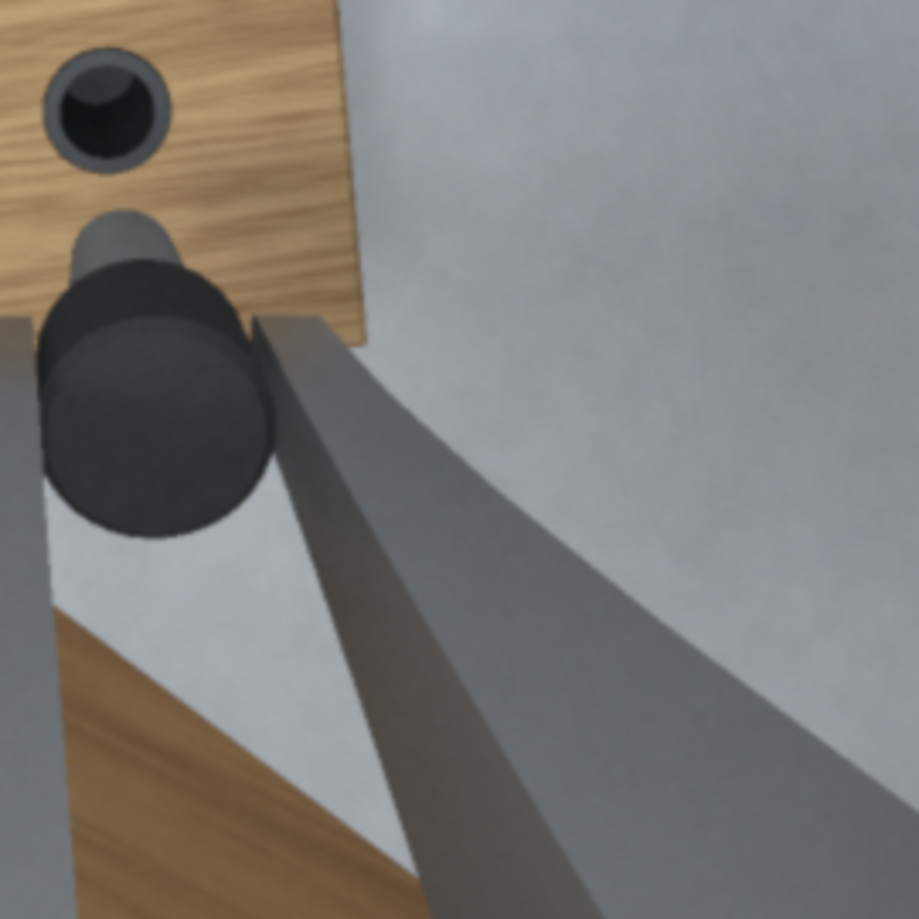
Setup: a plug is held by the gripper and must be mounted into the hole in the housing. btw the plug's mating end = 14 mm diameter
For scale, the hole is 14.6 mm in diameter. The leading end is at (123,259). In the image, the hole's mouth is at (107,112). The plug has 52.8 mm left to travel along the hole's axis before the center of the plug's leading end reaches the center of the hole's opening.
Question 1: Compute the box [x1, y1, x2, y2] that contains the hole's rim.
[59, 65, 155, 159]

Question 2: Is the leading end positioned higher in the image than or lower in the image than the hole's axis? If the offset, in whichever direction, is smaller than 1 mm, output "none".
lower

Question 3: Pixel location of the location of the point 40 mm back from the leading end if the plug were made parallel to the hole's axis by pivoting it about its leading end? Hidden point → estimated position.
(149,401)

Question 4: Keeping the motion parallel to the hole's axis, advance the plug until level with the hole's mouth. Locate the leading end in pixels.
(103,154)

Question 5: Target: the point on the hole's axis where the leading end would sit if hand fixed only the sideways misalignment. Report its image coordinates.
(127,203)

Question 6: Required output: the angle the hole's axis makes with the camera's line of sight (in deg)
12°
